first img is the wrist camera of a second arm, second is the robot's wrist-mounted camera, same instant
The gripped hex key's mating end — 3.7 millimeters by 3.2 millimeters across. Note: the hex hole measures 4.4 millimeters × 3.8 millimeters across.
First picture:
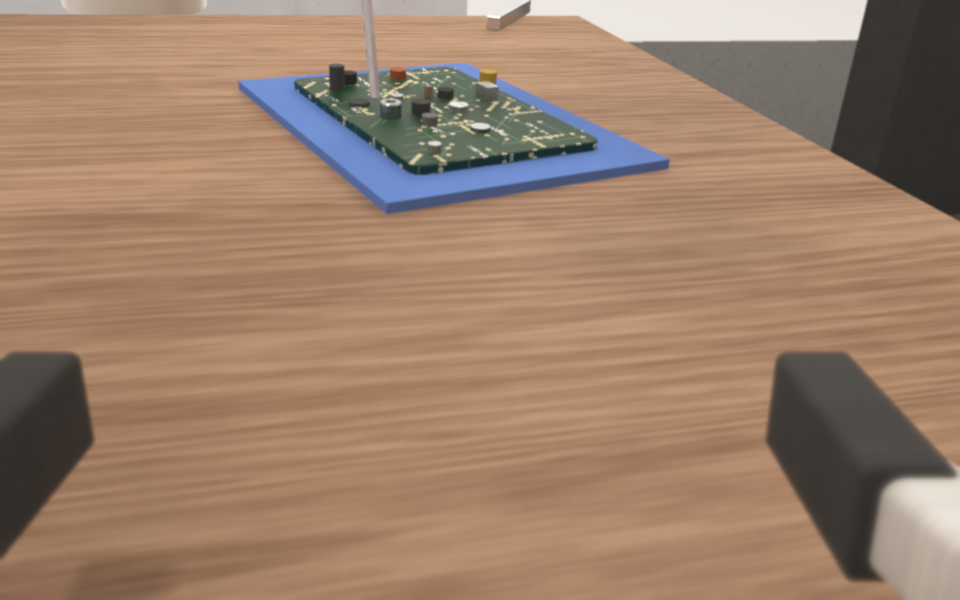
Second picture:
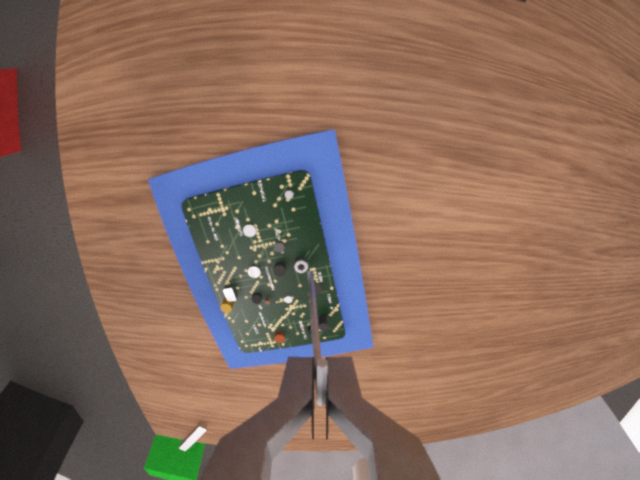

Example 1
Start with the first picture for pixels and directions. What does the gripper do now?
Swing the gripped hex key's tail end 5 degrees right and 10 degrees to the near side, pivoting on its tip. Twist it 12 degrees counterclockwise, as seen from its tail end. Shift the gripped hex key 5 mm right and 2 mm to the near side. Then push it straight in.
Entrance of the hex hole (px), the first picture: (390, 101)
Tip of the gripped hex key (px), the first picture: (375, 98)
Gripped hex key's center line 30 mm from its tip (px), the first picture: (367, 6)
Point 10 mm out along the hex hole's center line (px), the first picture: (390, 72)
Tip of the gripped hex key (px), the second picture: (310, 272)
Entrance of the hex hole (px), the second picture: (301, 267)
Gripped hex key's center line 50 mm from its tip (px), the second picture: (316, 350)
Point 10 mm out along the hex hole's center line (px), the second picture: (300, 276)
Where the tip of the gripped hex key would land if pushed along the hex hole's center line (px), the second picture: (310, 272)
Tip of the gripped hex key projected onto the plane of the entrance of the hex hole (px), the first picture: (375, 99)
